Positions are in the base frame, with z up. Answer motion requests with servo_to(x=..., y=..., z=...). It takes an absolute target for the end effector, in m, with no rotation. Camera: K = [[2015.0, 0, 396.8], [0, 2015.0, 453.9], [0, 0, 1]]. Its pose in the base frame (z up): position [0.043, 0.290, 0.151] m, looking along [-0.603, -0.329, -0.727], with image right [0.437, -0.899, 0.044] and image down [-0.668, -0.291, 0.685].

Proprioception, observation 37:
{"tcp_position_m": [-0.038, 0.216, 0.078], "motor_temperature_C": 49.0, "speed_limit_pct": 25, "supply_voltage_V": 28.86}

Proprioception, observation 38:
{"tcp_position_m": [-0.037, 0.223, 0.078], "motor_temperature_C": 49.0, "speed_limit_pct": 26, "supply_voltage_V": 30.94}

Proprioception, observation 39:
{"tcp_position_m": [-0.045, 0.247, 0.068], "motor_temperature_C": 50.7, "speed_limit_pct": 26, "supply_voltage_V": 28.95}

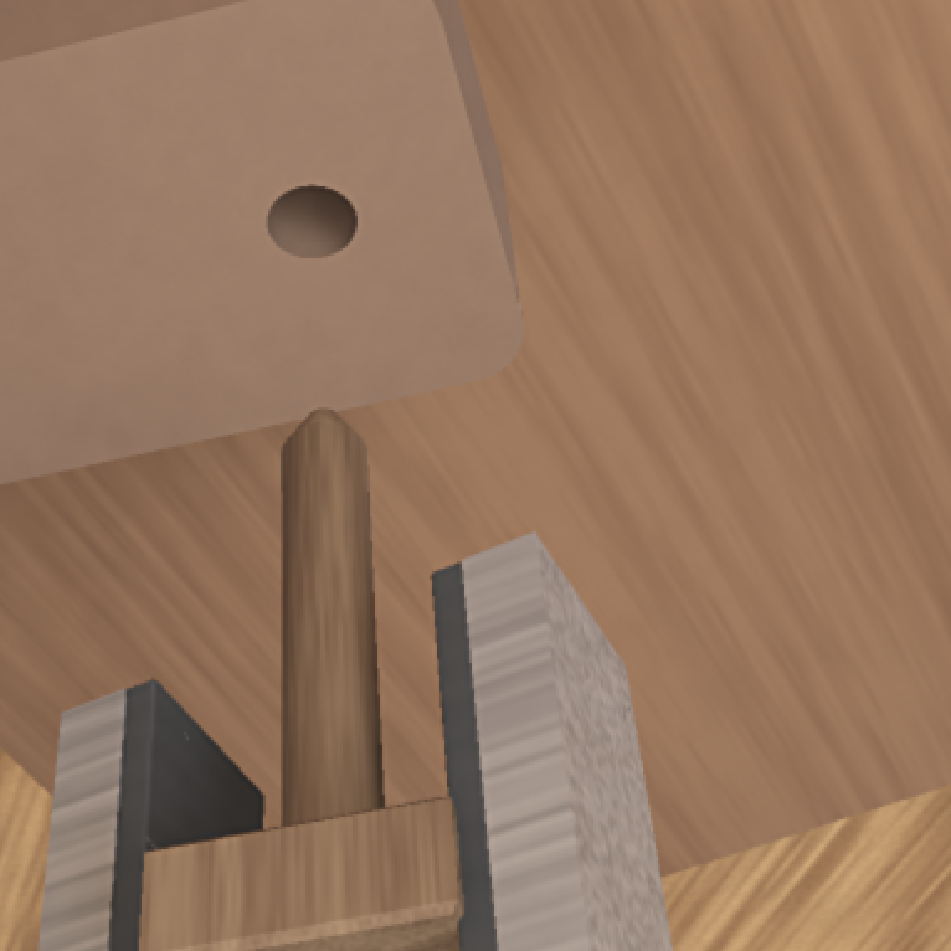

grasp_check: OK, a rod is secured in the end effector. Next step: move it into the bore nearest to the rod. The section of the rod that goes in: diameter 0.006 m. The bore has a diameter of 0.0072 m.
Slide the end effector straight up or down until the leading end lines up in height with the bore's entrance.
servo_to(x=-0.045, y=0.247, z=0.045)

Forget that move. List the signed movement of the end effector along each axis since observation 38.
[-0.008, 0.024, -0.010]

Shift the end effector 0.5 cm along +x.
servo_to(x=-0.040, y=0.247, z=0.068)
